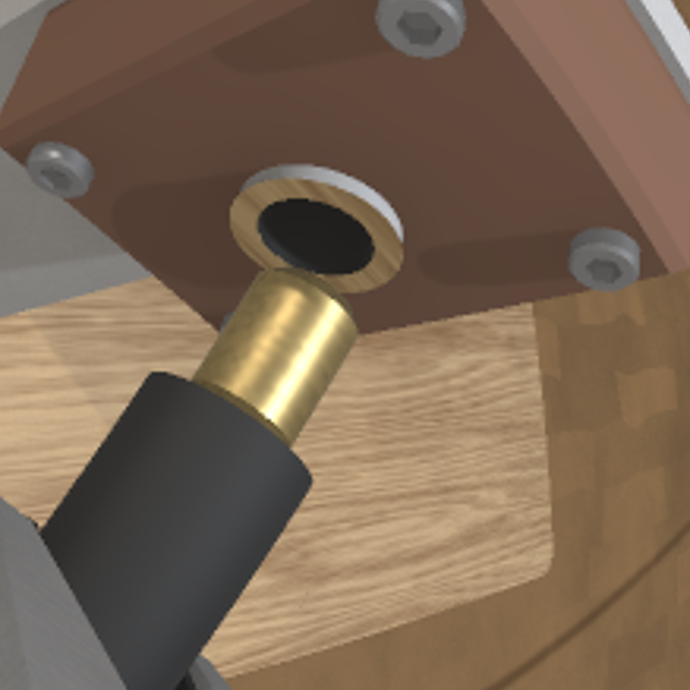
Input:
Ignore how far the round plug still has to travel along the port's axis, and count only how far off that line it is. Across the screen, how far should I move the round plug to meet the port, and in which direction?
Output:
1 mm to the left
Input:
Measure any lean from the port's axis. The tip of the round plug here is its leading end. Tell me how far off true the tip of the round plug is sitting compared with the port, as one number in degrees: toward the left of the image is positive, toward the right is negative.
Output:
-14.4°
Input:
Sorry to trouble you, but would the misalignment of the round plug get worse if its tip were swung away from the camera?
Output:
No
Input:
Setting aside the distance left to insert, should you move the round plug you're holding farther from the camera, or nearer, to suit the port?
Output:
Nearer
